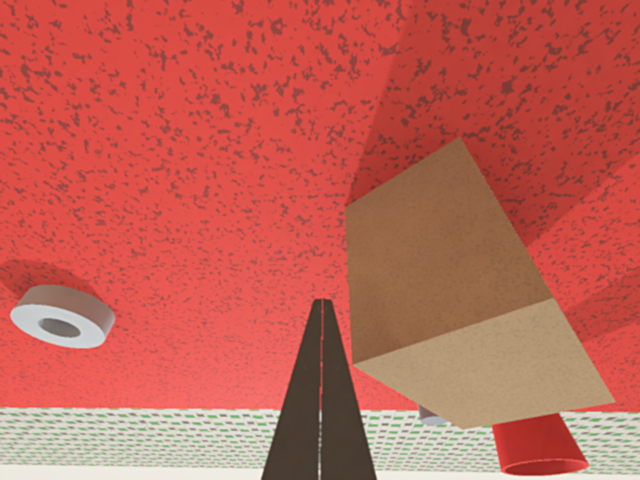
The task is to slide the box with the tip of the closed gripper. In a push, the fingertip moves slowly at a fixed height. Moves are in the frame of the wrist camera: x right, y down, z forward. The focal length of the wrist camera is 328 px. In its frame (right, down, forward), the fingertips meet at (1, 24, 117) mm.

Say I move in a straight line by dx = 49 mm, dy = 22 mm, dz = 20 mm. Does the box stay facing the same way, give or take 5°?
Yes

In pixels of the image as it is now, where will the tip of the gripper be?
(438, 349)

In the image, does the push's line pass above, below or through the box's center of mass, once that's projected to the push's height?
Through it

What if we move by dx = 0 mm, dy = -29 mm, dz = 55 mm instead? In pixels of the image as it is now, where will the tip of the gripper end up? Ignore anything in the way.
(321, 231)

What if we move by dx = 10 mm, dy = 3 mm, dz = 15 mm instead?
(347, 307)

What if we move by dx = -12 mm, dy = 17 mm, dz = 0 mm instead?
(289, 355)

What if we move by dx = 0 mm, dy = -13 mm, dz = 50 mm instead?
(321, 261)

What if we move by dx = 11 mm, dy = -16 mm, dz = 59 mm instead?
(341, 254)

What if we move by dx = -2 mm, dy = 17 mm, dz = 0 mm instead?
(317, 355)

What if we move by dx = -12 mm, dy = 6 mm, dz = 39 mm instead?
(297, 303)

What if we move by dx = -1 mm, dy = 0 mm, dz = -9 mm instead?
(321, 312)
